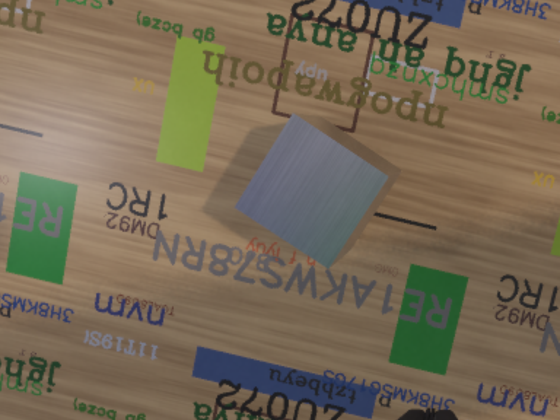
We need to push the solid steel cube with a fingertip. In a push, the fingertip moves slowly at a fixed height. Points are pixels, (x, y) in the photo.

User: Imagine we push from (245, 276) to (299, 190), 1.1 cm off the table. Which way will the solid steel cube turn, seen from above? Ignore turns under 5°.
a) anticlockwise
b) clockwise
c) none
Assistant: b

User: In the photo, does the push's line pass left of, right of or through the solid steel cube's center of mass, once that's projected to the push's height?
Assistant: Left of it
